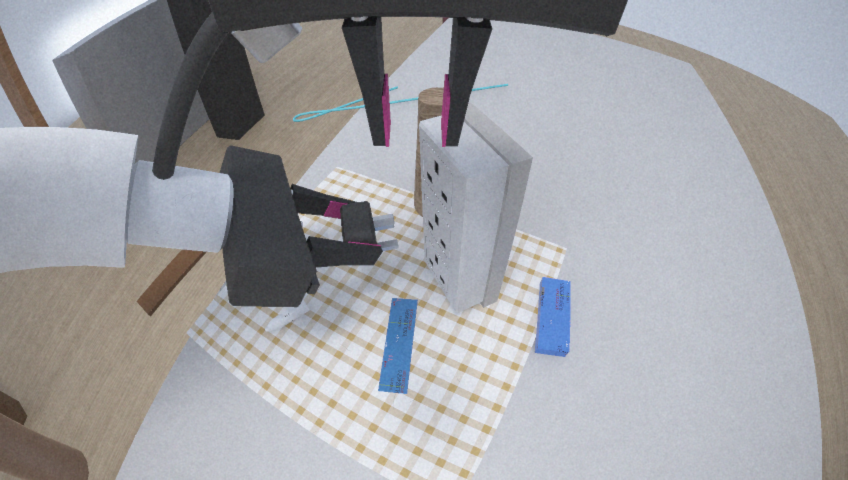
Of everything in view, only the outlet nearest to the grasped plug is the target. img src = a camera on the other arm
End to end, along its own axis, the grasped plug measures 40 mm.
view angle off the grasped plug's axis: 88°
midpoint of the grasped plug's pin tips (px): (394, 225)
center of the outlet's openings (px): (436, 226)
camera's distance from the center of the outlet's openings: 28.7 cm

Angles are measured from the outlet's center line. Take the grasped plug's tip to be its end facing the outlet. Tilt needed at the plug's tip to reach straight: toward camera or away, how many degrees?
Away, 9°
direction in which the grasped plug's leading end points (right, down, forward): [0.98, -0.18, 0.11]
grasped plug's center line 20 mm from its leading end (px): (369, 229)

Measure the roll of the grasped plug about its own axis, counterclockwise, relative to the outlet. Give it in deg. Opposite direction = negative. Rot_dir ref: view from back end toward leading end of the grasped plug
0
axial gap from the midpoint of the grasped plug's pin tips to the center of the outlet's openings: 29.2 mm

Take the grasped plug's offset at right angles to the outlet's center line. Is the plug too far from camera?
Yes

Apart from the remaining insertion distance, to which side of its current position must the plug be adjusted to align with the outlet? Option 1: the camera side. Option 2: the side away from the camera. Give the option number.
1
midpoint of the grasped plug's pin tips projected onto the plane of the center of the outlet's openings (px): (428, 212)
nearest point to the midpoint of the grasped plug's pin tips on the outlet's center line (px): (402, 239)
